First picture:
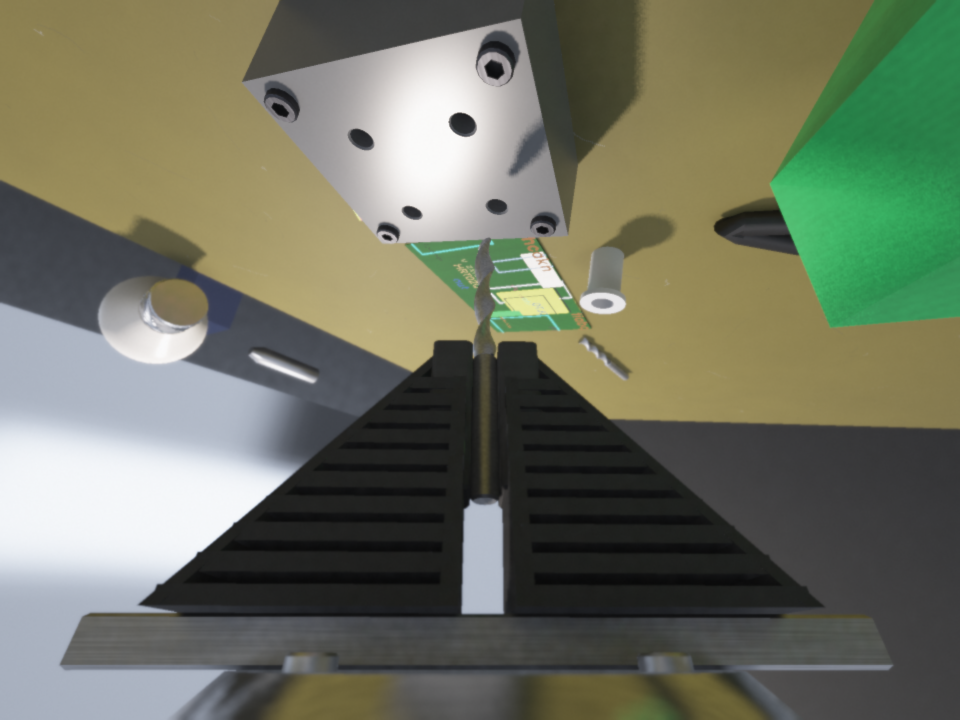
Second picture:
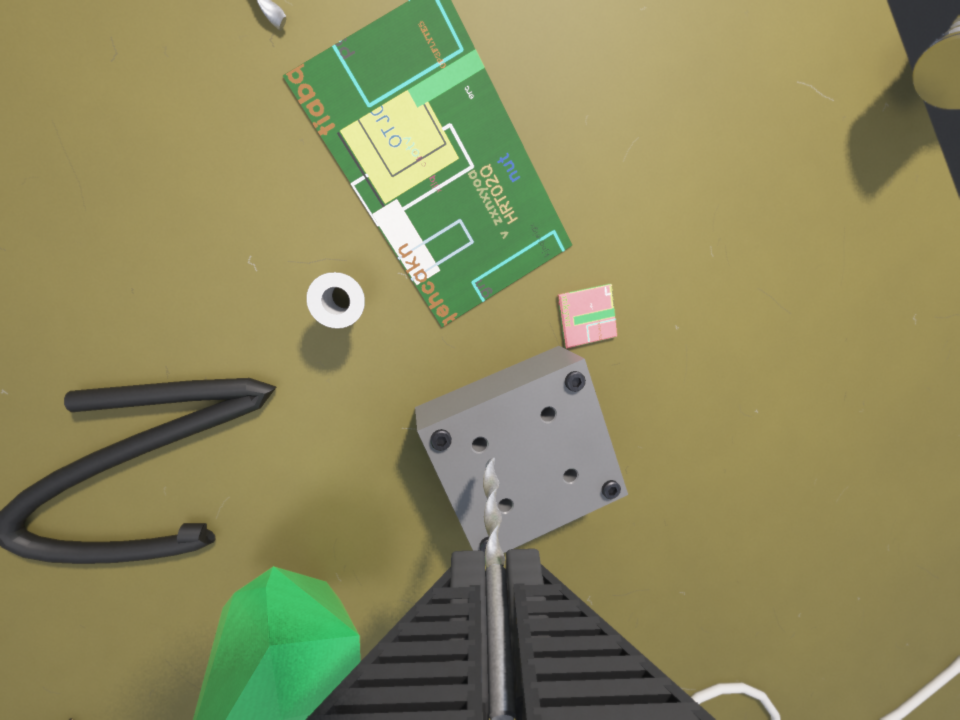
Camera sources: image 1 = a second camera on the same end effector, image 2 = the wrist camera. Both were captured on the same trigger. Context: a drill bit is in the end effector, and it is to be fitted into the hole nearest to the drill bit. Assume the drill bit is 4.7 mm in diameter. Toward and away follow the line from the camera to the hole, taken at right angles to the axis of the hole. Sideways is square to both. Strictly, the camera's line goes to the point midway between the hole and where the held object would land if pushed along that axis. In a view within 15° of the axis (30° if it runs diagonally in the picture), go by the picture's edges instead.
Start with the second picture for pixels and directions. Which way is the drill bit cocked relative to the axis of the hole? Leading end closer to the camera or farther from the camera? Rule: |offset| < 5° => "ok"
closer

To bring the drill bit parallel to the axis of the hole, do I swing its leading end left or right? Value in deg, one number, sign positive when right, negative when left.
-15
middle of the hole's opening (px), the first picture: x=497, y=207
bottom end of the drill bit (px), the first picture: x=484, y=244
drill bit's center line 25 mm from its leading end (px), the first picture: x=484, y=324
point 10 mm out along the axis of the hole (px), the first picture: x=490, y=241
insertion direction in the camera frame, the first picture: [0.18, -0.94, 0.29]
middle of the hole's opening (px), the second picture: x=479, y=445
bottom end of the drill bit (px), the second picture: x=490, y=462
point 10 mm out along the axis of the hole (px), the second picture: x=485, y=458
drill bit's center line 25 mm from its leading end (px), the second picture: x=493, y=535
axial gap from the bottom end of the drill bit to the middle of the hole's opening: 11.5 mm
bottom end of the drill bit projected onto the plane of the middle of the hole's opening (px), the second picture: x=483, y=447
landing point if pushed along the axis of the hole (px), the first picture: x=493, y=204

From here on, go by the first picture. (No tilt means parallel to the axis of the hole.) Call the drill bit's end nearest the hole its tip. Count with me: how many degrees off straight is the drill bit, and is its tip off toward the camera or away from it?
19 degrees, away from the camera.
